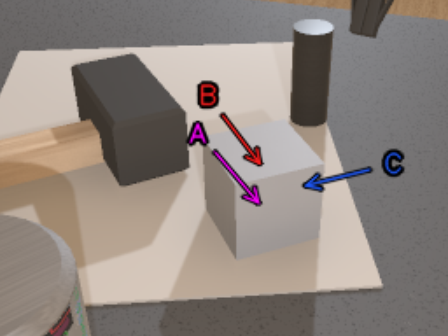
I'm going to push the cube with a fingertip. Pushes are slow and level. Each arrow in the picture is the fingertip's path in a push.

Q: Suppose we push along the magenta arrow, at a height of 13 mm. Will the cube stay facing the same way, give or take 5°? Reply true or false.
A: true
